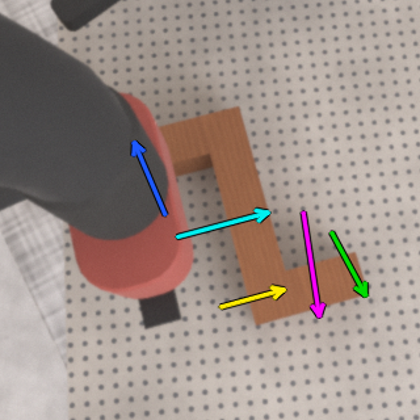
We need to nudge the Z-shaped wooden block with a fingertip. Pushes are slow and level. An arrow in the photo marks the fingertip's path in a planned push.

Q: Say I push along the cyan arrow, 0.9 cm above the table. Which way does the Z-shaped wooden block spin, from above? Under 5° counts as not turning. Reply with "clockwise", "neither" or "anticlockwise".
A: neither
